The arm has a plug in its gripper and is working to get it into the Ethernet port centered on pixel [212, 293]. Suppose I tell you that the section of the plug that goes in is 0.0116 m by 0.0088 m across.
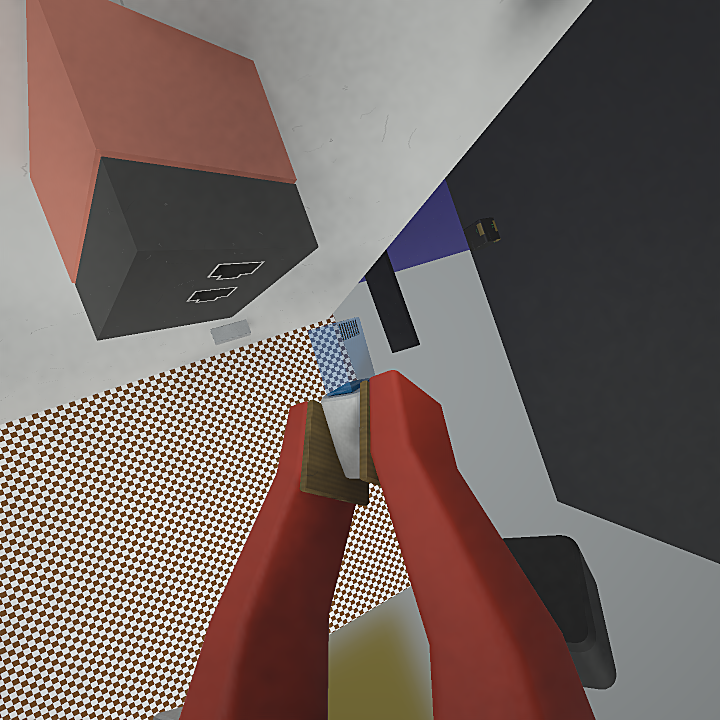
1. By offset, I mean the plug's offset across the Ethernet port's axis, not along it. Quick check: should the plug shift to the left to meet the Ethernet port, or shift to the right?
It should shift to the left.

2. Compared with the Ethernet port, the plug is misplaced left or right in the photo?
Right

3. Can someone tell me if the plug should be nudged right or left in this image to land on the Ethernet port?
It should be nudged left.

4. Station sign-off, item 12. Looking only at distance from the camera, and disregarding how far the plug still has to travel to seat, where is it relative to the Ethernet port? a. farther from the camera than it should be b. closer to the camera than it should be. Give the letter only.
b

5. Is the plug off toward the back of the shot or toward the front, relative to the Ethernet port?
Toward the front

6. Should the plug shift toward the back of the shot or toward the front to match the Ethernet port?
Toward the back

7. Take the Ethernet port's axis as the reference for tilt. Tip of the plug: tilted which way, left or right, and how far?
3° to the right

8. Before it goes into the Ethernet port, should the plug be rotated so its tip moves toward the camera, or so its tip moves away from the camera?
It should be rotated so its tip moves away from the camera.
